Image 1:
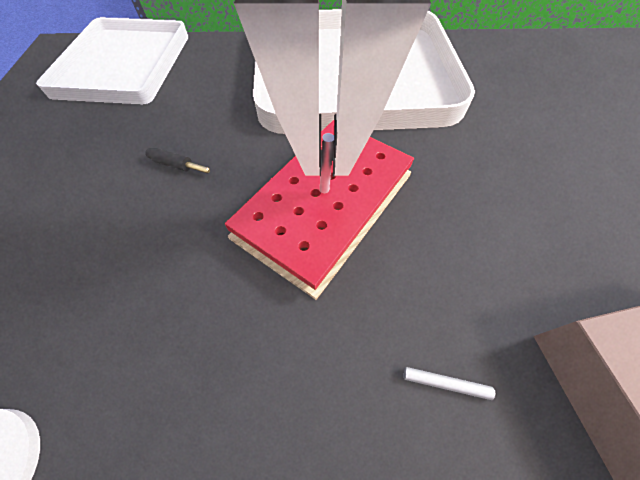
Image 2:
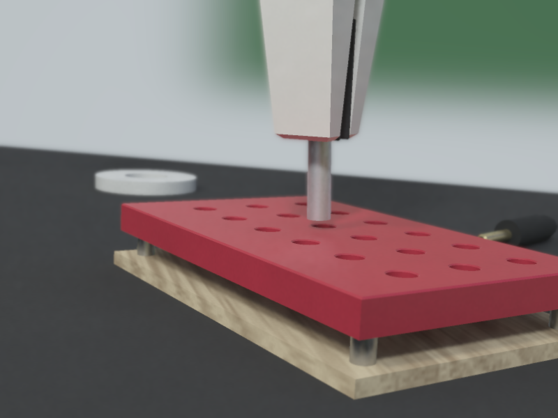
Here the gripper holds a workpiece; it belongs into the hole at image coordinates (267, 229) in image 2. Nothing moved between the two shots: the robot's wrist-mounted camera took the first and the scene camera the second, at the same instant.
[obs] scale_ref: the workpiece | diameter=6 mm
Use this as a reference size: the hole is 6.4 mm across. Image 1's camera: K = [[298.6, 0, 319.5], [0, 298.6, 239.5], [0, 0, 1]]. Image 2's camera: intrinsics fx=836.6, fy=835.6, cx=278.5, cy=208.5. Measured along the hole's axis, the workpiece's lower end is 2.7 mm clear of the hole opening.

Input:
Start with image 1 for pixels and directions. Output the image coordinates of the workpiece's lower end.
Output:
x=324, y=189
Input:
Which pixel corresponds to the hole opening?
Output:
x=338, y=205
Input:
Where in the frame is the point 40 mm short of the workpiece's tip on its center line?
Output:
x=328, y=139
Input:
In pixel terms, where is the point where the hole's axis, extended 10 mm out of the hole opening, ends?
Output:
x=339, y=195
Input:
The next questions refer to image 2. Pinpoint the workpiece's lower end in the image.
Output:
x=318, y=218
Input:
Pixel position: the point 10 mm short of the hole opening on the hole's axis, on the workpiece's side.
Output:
x=269, y=189
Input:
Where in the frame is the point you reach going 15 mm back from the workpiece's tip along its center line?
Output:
x=319, y=159
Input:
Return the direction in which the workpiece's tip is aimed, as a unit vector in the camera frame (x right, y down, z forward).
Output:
[0.00, 0.98, 0.17]
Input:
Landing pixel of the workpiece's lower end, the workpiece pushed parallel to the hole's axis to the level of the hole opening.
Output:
x=318, y=229
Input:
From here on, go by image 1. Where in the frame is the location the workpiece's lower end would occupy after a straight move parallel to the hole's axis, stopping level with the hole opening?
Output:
x=324, y=192
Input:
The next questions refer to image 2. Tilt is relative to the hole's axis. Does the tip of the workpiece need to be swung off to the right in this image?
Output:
No.
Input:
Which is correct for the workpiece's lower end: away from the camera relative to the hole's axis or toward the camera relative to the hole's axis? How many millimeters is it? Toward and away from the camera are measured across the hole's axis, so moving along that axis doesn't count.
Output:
Away, 4 mm
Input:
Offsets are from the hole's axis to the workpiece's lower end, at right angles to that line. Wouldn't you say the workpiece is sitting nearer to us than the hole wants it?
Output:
No
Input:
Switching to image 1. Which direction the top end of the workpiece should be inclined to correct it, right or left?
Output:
It should be inclined to the left.
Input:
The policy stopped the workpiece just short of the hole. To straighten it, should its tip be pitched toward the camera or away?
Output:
Its tip should be pitched toward the camera.
